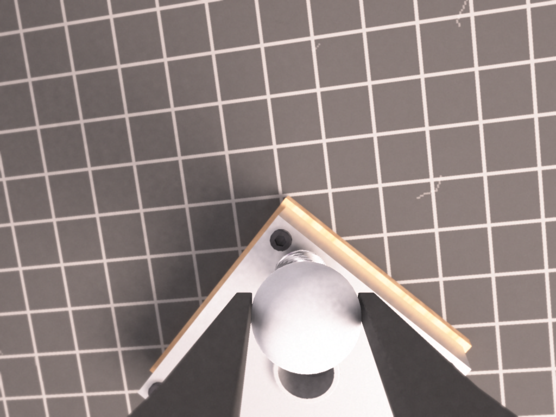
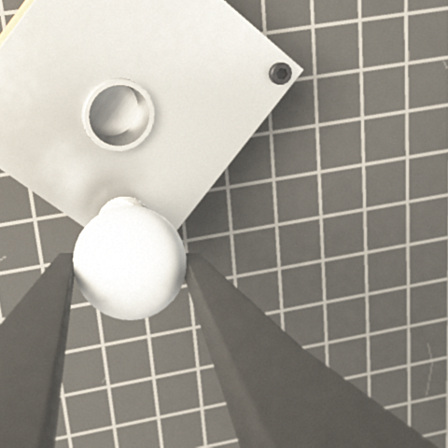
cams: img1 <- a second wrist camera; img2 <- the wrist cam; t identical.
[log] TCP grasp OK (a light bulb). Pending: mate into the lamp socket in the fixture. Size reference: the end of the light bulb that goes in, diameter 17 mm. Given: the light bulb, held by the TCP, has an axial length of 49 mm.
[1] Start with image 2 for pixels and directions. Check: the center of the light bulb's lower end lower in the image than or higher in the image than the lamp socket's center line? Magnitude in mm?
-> lower, 31.9 mm
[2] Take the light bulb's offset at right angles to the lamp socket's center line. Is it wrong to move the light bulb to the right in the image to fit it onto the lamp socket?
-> Yes
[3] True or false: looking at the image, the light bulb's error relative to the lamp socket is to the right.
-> True
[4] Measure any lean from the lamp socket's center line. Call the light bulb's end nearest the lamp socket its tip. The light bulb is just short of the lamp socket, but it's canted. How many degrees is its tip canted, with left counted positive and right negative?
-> -9°
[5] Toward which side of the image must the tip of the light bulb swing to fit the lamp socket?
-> Left
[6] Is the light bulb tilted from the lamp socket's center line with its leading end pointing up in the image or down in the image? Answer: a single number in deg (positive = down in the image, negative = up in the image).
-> 2
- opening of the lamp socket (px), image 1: [305, 372]
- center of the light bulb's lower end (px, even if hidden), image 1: [301, 275]
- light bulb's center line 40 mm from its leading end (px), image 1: [306, 324]
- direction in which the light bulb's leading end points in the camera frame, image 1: [0.00, -0.19, 0.98]
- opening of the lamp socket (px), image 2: [119, 115]
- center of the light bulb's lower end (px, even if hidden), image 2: [124, 222]
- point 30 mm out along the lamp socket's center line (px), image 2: [141, 133]
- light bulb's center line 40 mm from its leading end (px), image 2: [130, 269]
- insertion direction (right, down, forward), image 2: [-0.15, -0.22, 0.96]
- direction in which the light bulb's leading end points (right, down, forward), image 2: [0.00, -0.19, 0.98]
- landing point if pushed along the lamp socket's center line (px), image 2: [123, 220]
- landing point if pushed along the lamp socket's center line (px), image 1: [302, 273]
